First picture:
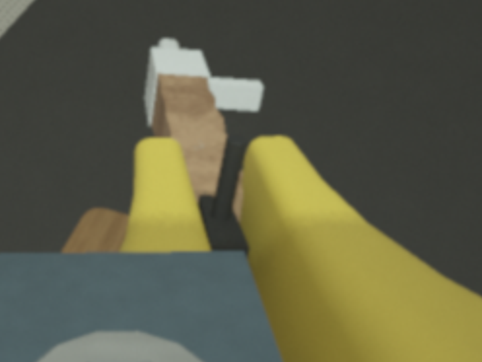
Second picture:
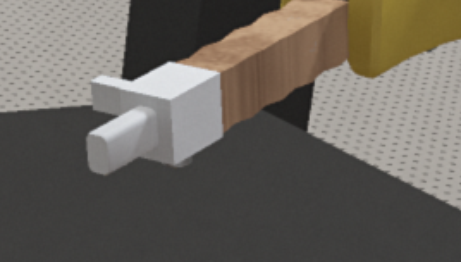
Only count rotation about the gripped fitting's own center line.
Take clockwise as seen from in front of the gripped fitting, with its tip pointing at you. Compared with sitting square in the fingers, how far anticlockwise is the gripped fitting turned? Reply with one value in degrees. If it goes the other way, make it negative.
5
